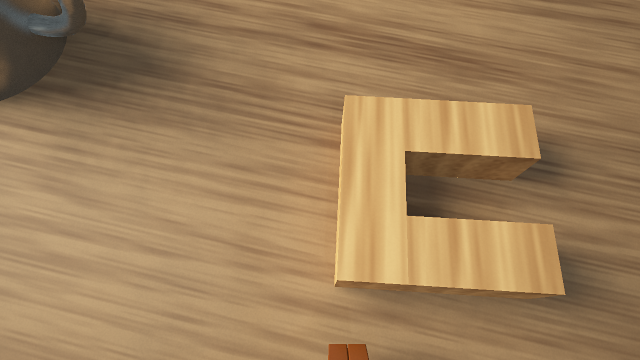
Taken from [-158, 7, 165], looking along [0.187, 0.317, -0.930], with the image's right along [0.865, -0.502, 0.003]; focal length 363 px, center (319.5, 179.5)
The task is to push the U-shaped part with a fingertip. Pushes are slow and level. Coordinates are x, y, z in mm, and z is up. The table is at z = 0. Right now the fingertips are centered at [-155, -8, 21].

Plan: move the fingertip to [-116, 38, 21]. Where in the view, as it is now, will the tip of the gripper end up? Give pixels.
[368, 201]

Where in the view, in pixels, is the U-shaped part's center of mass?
[424, 194]

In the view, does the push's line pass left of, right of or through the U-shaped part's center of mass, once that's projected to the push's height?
Left of it

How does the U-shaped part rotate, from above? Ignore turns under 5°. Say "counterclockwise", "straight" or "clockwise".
clockwise

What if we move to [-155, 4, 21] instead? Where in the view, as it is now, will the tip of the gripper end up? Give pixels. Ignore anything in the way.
[330, 327]

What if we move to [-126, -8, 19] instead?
[410, 315]

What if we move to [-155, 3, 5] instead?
[331, 329]
